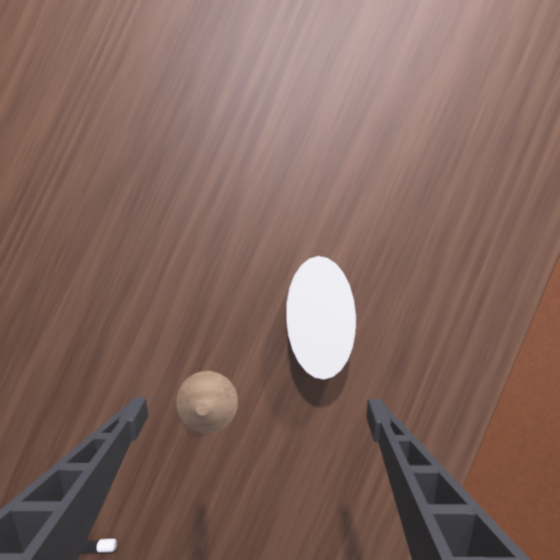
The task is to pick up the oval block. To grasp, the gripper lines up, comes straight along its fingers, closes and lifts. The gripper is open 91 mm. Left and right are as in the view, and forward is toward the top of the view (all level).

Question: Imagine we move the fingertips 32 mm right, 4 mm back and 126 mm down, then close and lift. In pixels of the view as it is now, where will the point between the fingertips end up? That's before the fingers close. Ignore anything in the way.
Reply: [310, 361]

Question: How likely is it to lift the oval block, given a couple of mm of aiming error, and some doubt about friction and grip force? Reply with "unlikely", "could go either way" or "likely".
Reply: could go either way

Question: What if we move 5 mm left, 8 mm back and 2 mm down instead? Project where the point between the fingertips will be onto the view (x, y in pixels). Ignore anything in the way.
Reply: [244, 426]

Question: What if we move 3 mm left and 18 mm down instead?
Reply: [253, 395]
